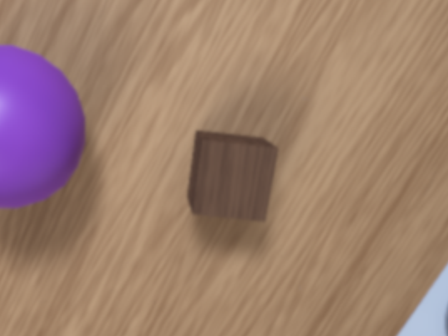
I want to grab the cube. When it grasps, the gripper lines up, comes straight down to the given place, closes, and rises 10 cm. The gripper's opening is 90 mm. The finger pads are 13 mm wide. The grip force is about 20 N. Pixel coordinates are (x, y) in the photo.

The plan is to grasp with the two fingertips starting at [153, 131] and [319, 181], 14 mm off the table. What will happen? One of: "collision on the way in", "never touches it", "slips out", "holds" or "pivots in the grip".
holds
